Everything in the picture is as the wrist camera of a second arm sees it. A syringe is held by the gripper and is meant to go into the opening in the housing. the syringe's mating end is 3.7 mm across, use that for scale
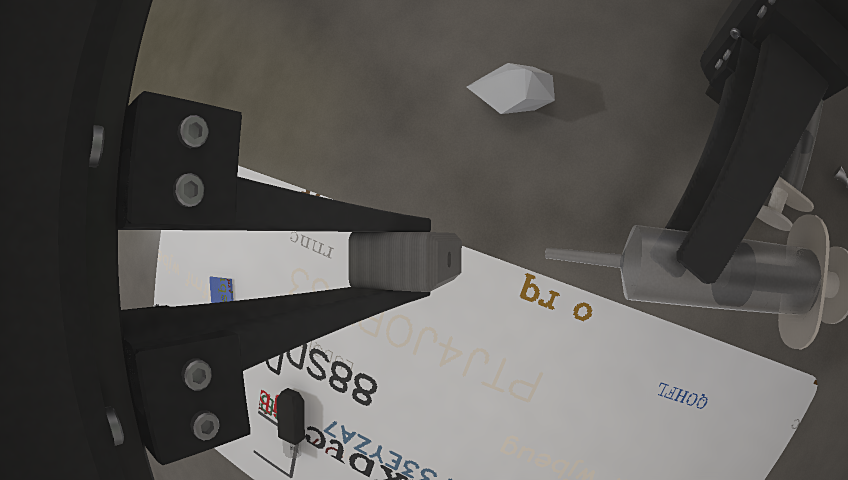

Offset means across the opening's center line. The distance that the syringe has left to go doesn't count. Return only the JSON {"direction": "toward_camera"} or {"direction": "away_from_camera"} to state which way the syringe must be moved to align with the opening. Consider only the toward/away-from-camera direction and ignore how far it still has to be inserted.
{"direction": "toward_camera"}
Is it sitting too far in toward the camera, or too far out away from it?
Too far out away from it
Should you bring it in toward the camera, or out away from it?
In toward the camera
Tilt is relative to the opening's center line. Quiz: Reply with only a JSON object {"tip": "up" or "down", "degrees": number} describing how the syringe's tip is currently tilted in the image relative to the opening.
{"tip": "up", "degrees": 6}
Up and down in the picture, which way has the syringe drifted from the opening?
Up
